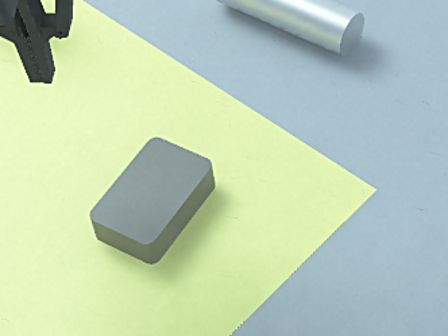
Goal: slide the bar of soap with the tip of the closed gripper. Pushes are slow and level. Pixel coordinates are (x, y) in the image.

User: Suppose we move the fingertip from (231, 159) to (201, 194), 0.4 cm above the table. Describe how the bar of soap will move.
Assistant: It slides, and turns clockwise by about 10° (seen from above).
